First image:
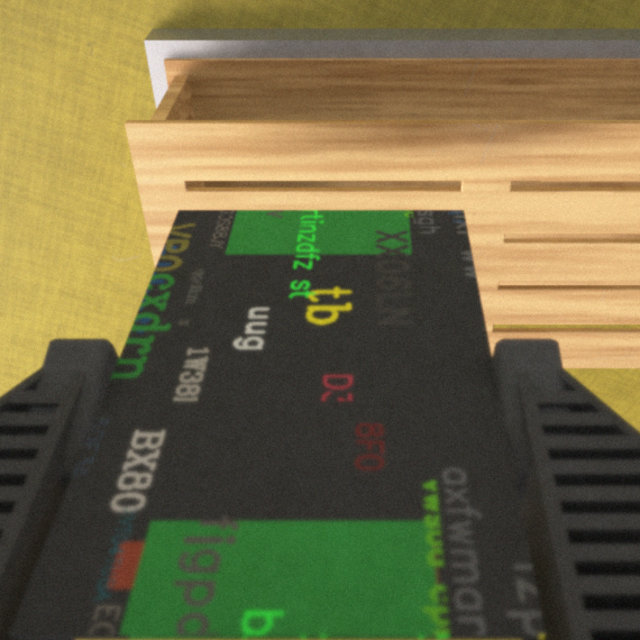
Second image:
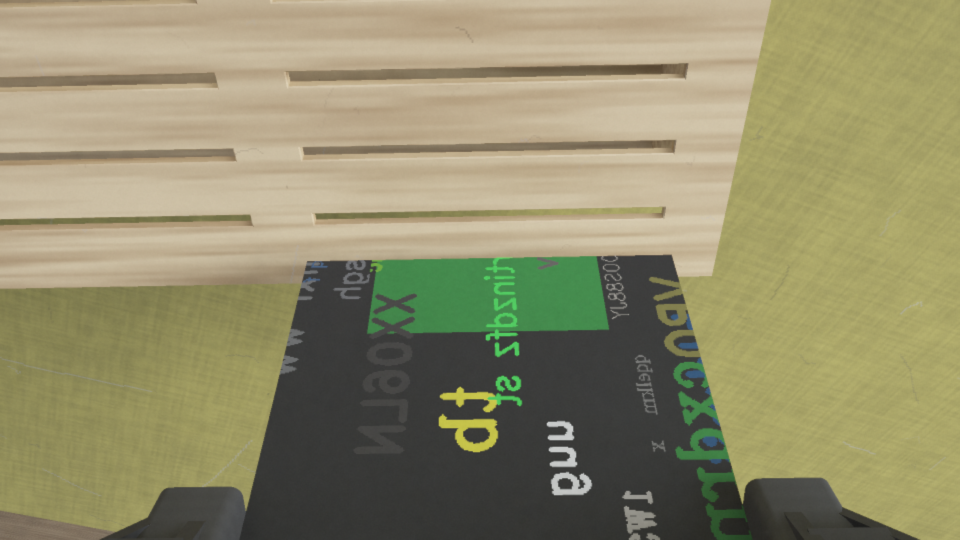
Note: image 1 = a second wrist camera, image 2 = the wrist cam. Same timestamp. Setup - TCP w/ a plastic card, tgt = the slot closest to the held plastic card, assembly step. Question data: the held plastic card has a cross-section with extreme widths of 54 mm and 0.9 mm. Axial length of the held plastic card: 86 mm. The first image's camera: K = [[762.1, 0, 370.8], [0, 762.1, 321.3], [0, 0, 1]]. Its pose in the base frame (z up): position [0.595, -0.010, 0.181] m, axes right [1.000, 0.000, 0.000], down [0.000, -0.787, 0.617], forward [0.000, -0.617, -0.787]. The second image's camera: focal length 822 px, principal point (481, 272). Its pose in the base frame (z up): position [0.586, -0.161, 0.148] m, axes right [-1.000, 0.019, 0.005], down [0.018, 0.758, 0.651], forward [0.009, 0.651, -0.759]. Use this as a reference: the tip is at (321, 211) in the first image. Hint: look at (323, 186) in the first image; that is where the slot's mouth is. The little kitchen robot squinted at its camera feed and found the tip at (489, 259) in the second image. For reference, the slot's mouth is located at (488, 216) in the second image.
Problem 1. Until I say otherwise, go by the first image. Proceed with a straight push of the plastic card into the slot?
Yes. It's lined up and straight, so guide it straight in.
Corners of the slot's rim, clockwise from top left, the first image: (186, 181), (461, 181), (460, 191), (187, 191)
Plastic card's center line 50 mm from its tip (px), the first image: (302, 392)
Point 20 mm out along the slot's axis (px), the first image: (318, 239)
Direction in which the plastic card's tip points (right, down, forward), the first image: [0.00, -0.62, 0.79]
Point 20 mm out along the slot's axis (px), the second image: (489, 302)
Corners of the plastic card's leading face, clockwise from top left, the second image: (316, 260), (662, 253), (661, 258), (317, 264)
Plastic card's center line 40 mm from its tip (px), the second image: (493, 489)
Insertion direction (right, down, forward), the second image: [0.00, -0.65, 0.76]
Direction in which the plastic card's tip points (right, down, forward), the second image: [0.00, -0.65, 0.76]
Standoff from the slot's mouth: 10.3 mm
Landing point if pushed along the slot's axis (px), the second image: (488, 217)
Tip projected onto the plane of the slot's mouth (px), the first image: (323, 185)
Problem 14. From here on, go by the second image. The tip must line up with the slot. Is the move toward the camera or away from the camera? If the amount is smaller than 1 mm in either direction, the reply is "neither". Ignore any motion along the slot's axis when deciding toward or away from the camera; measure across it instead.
neither
